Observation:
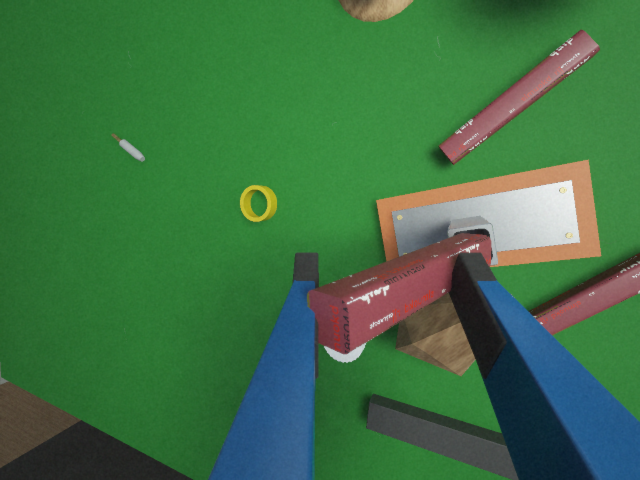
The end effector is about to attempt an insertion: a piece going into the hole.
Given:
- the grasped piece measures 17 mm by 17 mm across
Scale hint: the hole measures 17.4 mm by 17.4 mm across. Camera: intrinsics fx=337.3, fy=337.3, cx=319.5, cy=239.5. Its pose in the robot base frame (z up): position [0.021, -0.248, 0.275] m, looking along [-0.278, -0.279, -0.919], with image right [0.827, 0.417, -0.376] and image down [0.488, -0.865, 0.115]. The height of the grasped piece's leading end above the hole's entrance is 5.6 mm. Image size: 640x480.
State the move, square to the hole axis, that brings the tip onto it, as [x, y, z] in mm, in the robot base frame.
[-0.7, 1.1, 0.0]
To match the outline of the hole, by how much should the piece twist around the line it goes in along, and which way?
Anticlockwise, 9.8°.
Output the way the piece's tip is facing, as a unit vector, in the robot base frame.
[0.33, 0.27, -0.90]
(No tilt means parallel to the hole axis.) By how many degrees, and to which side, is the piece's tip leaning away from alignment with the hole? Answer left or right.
24.4 degrees, right
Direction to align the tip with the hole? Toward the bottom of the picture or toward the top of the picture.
up
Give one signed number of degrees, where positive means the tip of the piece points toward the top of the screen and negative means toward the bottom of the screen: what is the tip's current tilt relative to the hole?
5.7
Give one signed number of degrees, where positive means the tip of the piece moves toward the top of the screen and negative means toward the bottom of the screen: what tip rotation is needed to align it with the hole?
-5.7
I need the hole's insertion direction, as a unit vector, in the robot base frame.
[0.00, 0.00, -1.00]
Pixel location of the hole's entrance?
(472, 246)
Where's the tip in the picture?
(472, 251)
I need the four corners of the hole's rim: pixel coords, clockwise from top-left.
(451, 232), (488, 227), (493, 261), (456, 265)
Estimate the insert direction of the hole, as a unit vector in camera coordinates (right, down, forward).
[0.38, -0.12, 0.92]
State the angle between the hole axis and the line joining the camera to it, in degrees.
7.9°
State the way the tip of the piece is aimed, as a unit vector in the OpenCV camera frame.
[0.72, -0.18, 0.67]
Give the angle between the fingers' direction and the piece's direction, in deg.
50.5°
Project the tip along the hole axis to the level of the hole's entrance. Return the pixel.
(472, 249)
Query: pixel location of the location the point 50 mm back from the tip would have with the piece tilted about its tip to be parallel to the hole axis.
(478, 271)
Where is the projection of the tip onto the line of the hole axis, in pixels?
(472, 248)
